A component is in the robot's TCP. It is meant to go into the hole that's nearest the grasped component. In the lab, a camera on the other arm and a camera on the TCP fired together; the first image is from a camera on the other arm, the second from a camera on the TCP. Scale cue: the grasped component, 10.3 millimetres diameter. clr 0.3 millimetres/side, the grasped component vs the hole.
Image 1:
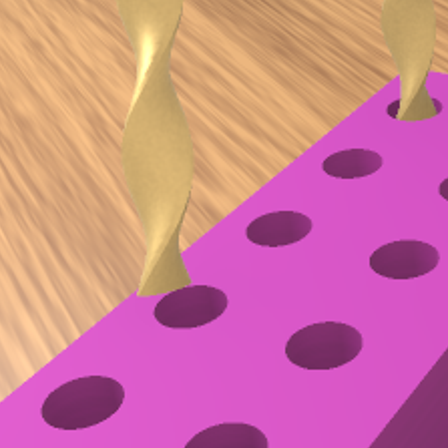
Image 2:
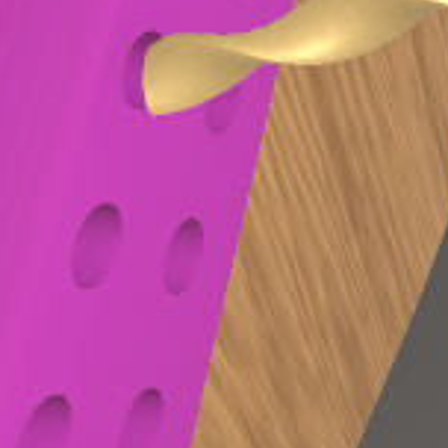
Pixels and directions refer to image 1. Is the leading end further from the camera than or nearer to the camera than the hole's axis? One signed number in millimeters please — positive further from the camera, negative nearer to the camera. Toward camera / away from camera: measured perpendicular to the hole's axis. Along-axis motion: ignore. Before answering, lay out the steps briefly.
Image 1: leading end at (164, 288), hole at (190, 306)
Image 2: leading end at (154, 79), hole at (145, 70)
Let g be the gap along the axis, d the offset away from image 1's camera, and s the offset to the right in image 1
s ≈ -3.2 mm
In image 1 it looks 3.4 mm out along the axis: 0.83 g + 0.56 d + 0.01 s = 3.4
In image 2 it looks 1.3 mm out along the axis: 0.85 g - 0.31 d + 0.43 s = 1.3
Solving: g = 3.5 mm, d = 0.9 mm
=> 0.9

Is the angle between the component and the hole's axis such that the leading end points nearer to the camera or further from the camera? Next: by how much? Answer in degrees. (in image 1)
nearer, 19 degrees

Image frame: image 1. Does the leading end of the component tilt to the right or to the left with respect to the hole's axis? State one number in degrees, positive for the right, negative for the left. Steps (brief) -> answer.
Leading end at (164, 288)
30 mm back along its center line: (154, 83)
If it were straight, that would be at (129, 104)
The difference has a component of 28.2 px to the right
At about 7.34 px/mm, that's 28.2 / 7.34 = 3.8 mm
Its rear end leans asin(3.8 / 30) = 7° that way, so its leading end points to the left
=> -7

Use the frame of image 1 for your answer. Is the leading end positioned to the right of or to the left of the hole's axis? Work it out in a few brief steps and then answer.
Leading end at (164, 288), hole at (190, 306)
Gap along the axis ≈ 3.5 mm
Pushed straight in, it lands at (168, 307)
Its miss has a component of 22.4 px to the left
Scale that way ≈ 6.94 px/mm
Offset = 22.4 / 6.94 = 3.2 mm
=> left
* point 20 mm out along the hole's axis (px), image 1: (169, 189)
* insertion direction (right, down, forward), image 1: [0.06, 0.89, 0.45]
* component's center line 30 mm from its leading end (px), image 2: (349, 18)
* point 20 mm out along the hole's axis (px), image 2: (277, 83)
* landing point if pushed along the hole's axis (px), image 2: (131, 77)

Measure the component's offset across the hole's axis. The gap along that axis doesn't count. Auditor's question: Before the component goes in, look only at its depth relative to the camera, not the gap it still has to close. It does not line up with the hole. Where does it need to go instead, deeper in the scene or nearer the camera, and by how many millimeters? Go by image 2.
Deeper in the scene, 3.2 mm

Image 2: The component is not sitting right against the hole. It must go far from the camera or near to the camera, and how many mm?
Far from the camera, by 3.2 mm.
